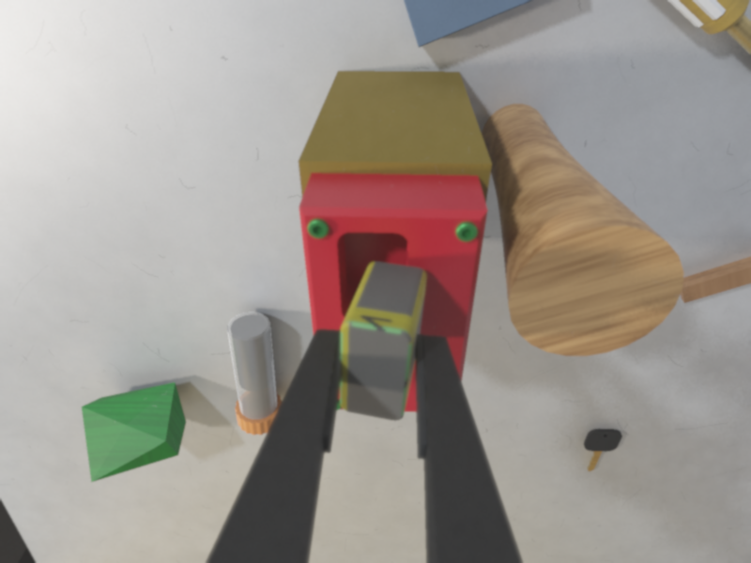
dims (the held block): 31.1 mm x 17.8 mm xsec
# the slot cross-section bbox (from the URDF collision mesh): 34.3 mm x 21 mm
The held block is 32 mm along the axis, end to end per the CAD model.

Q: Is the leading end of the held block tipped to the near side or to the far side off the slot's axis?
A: Far side
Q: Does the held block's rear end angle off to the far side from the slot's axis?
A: No
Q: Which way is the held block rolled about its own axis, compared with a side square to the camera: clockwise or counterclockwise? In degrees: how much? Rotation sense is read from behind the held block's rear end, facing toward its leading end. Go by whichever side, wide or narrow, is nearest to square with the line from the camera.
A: Counterclockwise, 10°
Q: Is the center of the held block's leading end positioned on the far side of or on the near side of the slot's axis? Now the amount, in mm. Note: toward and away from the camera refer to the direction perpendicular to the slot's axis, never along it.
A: Far side, 7.8 mm
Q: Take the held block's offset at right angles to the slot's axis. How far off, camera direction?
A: 7.8 mm too far from the camera.
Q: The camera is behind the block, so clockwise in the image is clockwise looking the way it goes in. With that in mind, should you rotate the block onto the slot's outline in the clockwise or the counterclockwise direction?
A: Rotate it in the counterclockwise direction.
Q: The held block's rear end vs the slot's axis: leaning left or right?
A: Left
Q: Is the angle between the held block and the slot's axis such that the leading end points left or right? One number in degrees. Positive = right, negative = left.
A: 9
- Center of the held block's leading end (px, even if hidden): [394, 306]
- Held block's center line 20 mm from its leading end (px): [382, 346]
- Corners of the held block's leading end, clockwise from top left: [370, 261], [425, 269], [416, 347], [366, 339]
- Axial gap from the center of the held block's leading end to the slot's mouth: 2.6 mm
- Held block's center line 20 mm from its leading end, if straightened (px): [393, 352]
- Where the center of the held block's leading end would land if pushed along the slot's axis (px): [394, 301]
